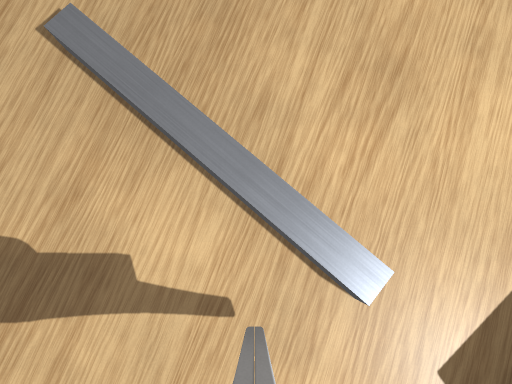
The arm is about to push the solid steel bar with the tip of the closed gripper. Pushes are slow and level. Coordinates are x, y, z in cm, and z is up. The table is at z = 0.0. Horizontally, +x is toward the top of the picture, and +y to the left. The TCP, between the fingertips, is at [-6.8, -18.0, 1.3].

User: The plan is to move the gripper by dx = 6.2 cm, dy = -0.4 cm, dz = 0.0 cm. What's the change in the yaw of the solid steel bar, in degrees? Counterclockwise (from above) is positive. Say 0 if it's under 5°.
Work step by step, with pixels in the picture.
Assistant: The push goes from [254, 332] to [264, 182].
In the picture, it goes mostly up.
The center of mass is at [207, 145].
The push's line passes right of the center of mass.
Pushing up, right of the center of mass, turns it counterclockwise.
Answer: 9
